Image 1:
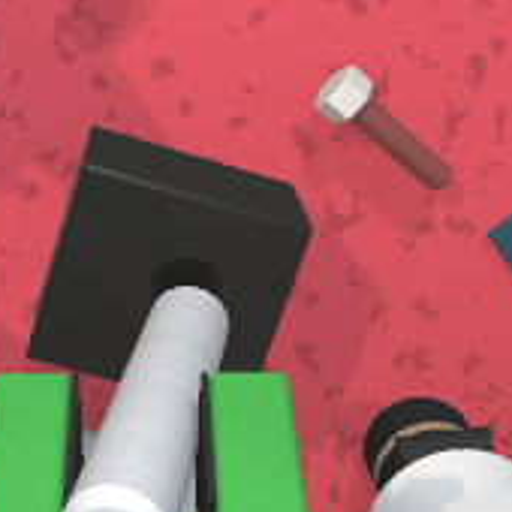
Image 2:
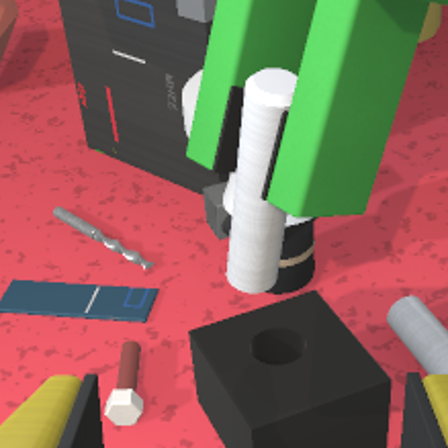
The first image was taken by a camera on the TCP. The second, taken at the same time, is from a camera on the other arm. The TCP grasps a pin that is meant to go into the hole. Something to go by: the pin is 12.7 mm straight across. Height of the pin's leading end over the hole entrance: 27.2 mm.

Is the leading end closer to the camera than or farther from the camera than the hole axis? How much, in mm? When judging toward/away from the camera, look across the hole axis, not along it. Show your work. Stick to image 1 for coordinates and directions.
Image 1: leading end at (190, 318), hole at (186, 297)
Image 2: leading end at (251, 279), hole at (277, 346)
Let g be the gap along the axis, d the offset away from image 1's camera, and s the offset to the right in image 1
s ≈ 0.4 mm
In image 1 it looks 3.5 mm out along the axis: 0.41 g + 0.91 d = 3.5
In image 2 it looks 17.0 mm out along the axis: 0.76 g + 0.47 d + 0.44 s = 17.0
Solving: g = 27.4 mm, d = -8.5 mm
Answer: 8.5 mm closer
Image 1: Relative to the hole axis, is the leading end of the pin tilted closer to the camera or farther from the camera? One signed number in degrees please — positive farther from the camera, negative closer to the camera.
0
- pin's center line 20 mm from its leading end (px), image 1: (169, 381)
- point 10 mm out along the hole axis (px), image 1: (188, 320)
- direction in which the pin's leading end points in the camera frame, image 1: [0.19, -0.26, 0.95]
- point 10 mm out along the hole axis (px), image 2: (276, 317)
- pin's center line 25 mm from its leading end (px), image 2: (261, 201)
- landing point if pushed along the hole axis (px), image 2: (256, 360)
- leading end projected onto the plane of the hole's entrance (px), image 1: (183, 255)
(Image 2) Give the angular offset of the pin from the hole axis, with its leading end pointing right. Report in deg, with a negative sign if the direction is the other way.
-8
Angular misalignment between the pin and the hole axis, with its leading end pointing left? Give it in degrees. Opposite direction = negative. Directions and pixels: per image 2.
+8
